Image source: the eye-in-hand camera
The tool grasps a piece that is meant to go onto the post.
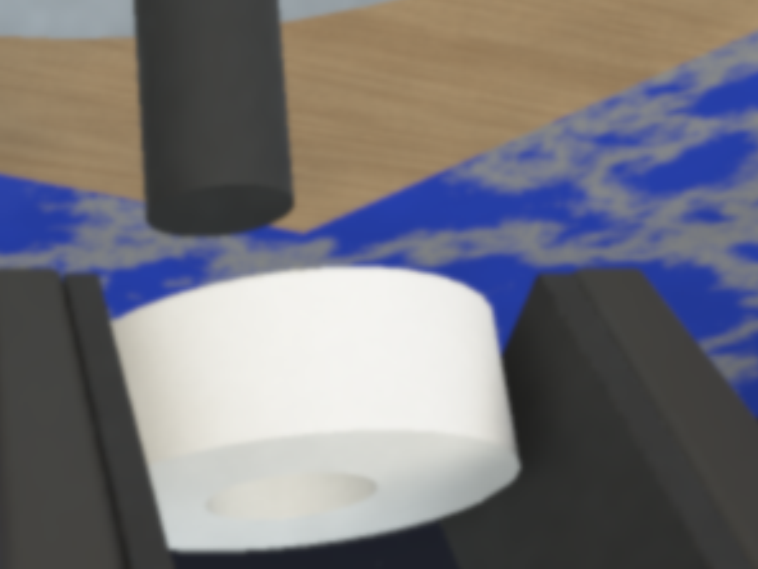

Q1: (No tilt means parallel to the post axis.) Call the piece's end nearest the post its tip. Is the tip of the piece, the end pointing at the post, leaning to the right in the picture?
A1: No
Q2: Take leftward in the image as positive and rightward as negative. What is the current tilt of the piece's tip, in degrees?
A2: 3°
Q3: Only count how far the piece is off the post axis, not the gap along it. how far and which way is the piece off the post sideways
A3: 2.8 mm right
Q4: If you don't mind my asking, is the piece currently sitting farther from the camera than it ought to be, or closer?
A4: farther
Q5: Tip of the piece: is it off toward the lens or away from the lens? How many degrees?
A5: Away from the lens, 5°
